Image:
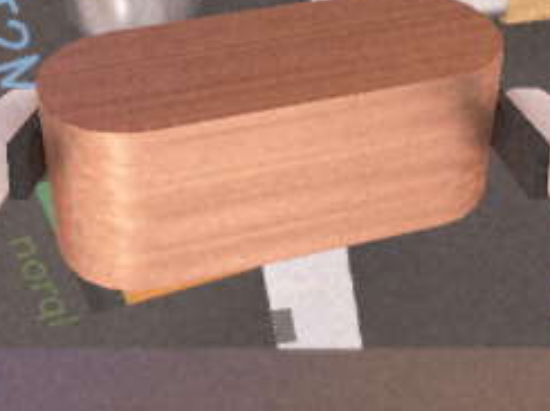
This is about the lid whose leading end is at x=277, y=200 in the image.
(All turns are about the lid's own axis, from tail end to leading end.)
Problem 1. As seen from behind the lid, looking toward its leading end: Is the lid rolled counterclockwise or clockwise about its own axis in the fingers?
counterclockwise

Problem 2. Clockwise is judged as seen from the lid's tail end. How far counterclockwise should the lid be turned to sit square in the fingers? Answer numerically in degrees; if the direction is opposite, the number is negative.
-18.4
